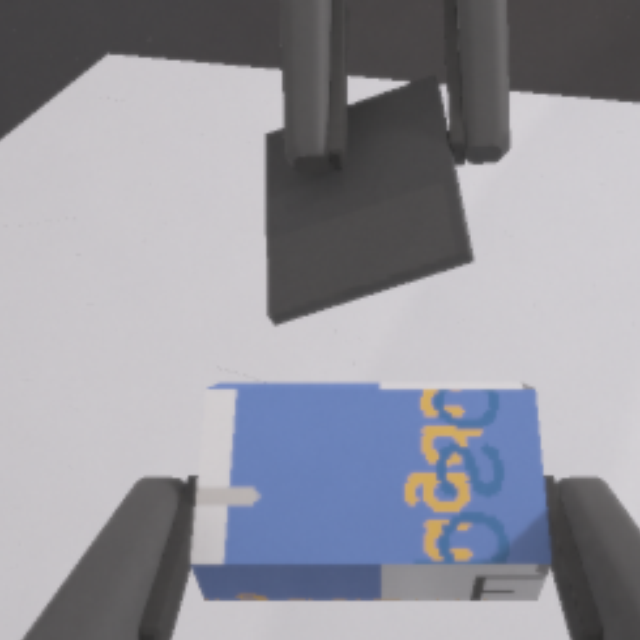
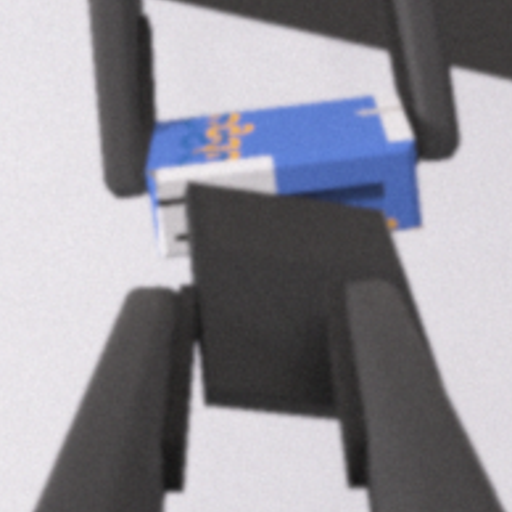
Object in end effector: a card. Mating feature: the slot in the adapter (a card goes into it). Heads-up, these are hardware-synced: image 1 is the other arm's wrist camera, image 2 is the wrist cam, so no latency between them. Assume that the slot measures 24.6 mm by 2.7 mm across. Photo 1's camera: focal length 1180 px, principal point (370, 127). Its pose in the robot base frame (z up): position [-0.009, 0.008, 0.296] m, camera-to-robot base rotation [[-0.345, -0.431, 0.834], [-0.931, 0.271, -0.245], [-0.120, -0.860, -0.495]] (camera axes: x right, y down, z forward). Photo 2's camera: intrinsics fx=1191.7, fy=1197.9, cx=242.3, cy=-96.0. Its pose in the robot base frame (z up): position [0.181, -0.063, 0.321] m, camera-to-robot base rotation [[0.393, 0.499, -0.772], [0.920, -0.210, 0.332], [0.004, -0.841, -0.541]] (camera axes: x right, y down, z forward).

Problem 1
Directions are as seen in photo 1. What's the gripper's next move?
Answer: Tilt the card's rear end 4.4° right and 13.3° towards the camera, pivoting on its leading end. Twist it 20.6° counterclockwise, as seen from its rear end. Shift the card 5.2 mm away from the camera. Then guide it straight in.
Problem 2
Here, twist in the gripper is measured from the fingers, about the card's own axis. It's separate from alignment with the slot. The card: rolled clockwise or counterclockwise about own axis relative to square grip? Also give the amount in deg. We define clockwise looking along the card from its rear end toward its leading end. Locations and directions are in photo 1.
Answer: 15.6° clockwise
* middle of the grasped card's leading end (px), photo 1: (369, 289)
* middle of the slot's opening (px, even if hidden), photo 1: (366, 402)
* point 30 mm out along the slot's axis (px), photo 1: (367, 175)
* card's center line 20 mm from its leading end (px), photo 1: (357, 170)
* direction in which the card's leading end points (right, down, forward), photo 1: [0.08, 0.64, -0.77]
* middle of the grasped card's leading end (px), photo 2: (284, 201)
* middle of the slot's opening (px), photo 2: (289, 203)
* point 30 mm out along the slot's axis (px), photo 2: (300, 326)
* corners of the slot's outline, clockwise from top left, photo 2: (191, 204), (384, 181), (386, 201), (194, 224)
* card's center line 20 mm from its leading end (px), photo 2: (311, 321)
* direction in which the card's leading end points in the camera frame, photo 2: [-0.10, -0.38, 0.92]
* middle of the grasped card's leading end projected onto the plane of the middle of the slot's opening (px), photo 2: (281, 165)
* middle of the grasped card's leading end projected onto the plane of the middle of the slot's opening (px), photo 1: (369, 382)
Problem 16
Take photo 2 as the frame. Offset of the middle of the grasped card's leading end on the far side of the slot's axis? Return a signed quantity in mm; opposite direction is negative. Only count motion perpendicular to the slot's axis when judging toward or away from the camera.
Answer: -5.2
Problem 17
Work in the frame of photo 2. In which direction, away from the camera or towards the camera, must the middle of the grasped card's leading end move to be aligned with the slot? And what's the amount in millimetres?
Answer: 5.2 mm away
